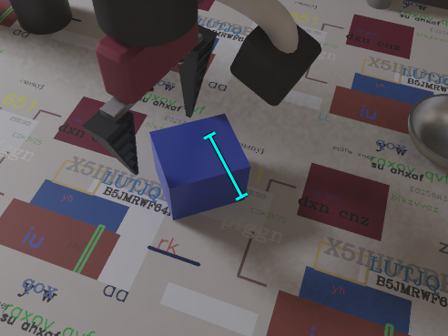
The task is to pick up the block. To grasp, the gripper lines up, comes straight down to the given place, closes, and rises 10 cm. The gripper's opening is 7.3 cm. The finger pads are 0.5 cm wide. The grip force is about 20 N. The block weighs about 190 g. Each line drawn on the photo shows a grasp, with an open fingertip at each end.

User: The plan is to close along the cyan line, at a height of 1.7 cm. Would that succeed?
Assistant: Yes
